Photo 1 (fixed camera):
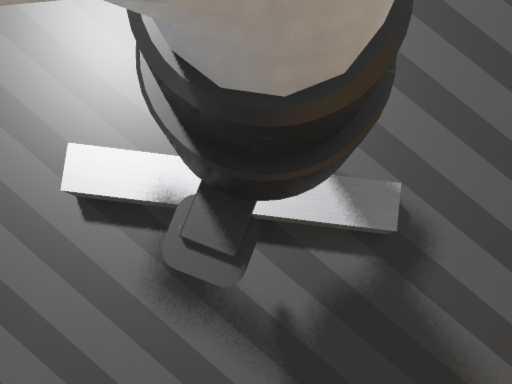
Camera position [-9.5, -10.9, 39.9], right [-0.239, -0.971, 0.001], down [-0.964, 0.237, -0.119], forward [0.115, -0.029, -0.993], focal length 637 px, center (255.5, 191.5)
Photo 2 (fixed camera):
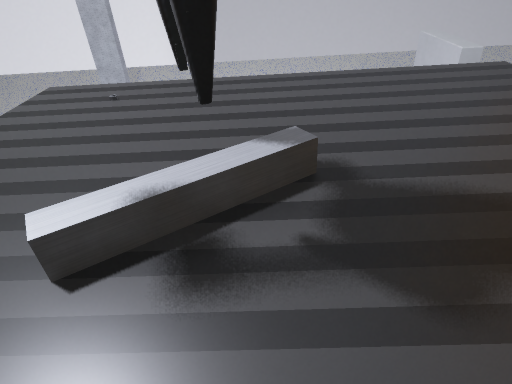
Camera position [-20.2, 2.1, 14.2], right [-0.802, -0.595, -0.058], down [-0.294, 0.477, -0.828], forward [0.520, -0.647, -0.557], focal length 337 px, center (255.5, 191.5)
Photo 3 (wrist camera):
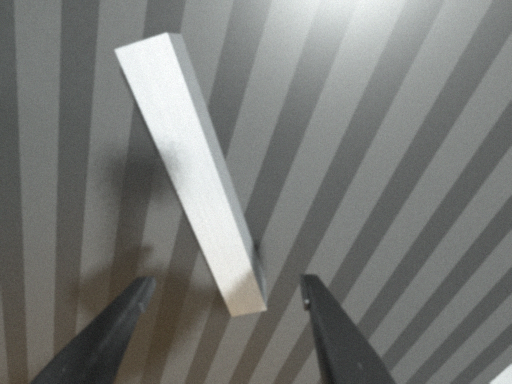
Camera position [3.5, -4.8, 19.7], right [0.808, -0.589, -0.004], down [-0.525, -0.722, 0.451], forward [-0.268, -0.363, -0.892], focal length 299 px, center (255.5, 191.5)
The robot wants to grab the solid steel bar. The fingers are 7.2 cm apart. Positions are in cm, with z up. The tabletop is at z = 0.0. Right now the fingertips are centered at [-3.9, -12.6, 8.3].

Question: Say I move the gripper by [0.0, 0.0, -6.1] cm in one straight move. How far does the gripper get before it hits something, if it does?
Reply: All the way

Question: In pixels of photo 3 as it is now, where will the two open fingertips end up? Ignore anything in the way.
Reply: [182, 216] and [288, 214]
